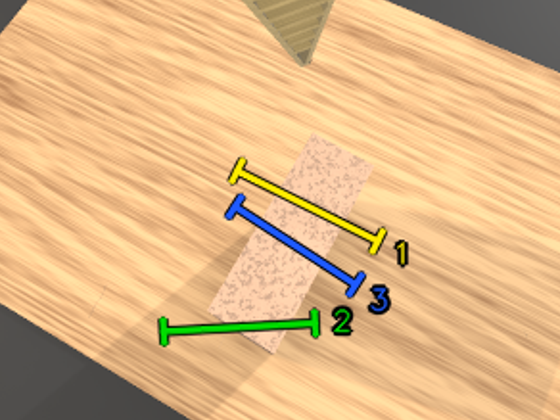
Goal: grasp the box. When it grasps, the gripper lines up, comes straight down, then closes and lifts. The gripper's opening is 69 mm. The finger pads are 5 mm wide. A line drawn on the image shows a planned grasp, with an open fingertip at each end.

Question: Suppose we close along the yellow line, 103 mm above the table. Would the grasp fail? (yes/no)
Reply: yes
